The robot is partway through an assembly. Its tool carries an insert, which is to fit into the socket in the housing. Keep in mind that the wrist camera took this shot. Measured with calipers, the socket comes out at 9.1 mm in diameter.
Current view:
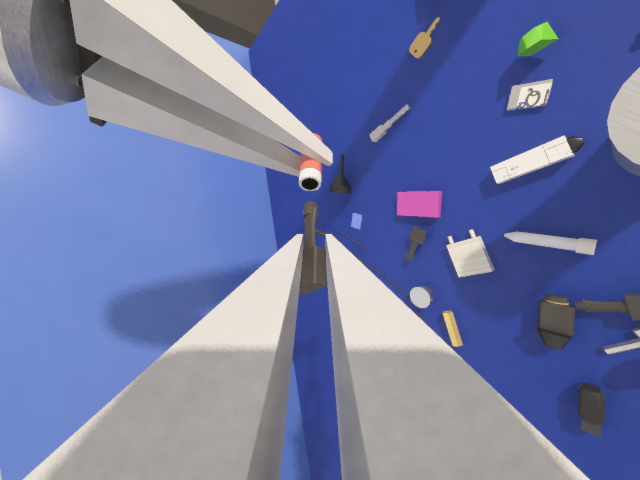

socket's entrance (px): [309, 184]
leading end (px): [310, 205]
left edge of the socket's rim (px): [301, 183]
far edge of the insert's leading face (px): [310, 209]
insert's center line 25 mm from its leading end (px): [309, 242]
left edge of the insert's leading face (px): [304, 204]
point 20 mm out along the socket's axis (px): [308, 212]
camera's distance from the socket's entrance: 14.3 cm
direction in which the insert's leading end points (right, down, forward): [0.02, -0.87, 0.50]
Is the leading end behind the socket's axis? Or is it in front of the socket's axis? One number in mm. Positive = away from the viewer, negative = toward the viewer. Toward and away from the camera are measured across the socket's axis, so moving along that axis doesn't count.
10.4
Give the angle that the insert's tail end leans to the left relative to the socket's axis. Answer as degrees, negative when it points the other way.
-1
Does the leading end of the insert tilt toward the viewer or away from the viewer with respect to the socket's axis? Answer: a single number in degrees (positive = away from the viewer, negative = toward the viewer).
-2
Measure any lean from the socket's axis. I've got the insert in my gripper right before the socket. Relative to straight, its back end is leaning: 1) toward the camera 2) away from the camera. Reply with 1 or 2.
2
